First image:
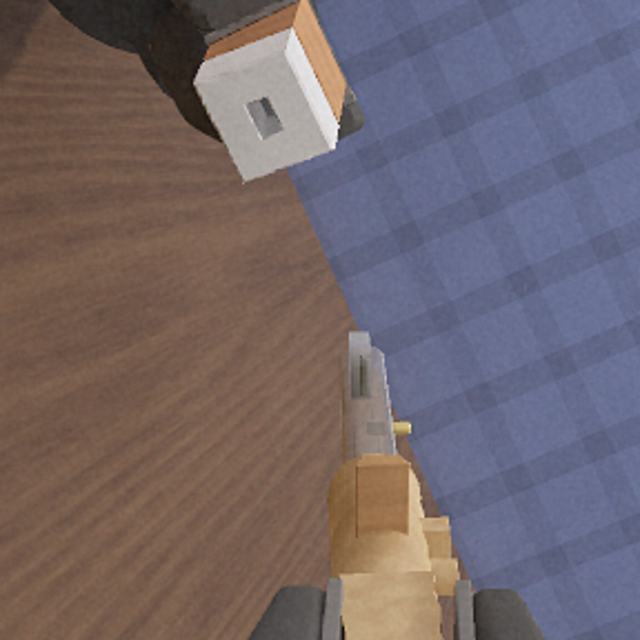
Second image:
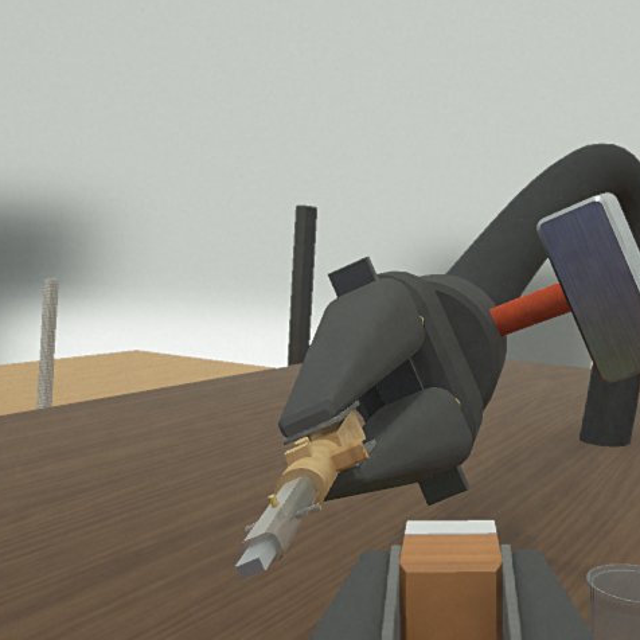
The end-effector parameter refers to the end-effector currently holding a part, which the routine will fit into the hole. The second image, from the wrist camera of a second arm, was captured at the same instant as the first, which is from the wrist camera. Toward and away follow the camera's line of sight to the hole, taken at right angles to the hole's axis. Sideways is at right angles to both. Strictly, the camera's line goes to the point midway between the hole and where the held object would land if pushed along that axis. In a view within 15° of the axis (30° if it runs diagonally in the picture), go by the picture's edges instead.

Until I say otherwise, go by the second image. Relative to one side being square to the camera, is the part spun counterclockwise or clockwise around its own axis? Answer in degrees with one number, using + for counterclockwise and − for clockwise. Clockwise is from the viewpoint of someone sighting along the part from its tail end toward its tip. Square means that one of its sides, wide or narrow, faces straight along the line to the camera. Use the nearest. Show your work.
Across its tip, its midline runs from (247,561) to (253,575)
Square to the camera, that would run from (243,564) to (256,572)
So it's rolled about 34° counterclockwise
Answer: 34
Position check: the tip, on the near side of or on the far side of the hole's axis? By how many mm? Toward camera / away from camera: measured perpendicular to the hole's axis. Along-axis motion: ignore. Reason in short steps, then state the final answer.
The second image: tip at (250,568), hole at (450,558)
The first image: tip at (358,347), hole at (264,118)
Let g be the gap along the axis, d the offset away from the second image's camera, and s the offset to the right in the second image
s ≈ -31.9 mm
In the second image it looks -1.3 mm out along the axis: 0.29 g - 0.89 d - 0.34 s = -1.3
In the first image it looks 26.2 mm out along the axis: 0.41 g + 0.79 d - 0.44 s = 26.2
Solving: g = 2.1 mm, d = 14.3 mm
Answer: Far side, 14.3 mm
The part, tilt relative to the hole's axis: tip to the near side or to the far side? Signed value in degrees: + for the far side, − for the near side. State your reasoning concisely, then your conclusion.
Tip at (250,568)
50 mm back along its center line: (313,470)
If it were straight, that would be at (301,499)
The difference has a component of 31.4 px to the near side
At about 4.35 px/mm, that's 31.4 / 4.35 = 7.2 mm
Its tail end leans asin(7.2 / 50) = 8° that way, so its tip points to the far side
Answer: 8
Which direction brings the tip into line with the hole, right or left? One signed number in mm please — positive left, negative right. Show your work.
Tip at (250,568), hole at (450,558)
Gap along the axis ≈ 1.7 mm
Pushed straight in, it lands at (248,571)
Its miss has a component of 185.4 px left
Scale that way ≈ 5.81 px/mm
Offset = 185.4 / 5.81 = 31.9 mm
Answer: -31.9
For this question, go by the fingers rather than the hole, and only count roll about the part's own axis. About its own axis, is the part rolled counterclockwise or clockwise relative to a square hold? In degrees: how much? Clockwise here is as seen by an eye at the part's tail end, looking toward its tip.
0°
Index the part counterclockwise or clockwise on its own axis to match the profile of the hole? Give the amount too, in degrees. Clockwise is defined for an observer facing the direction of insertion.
Counterclockwise, 23°
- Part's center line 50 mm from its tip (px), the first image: (381,573)
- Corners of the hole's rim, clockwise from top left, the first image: (244,105), (266,97), (283,131), (261,139)
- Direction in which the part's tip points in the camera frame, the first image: [-0.08, -0.31, 0.95]
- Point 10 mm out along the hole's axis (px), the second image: (450,541)
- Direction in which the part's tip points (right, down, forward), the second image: [-0.04, 0.08, -1.00]
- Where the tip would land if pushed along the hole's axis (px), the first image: (359,340)
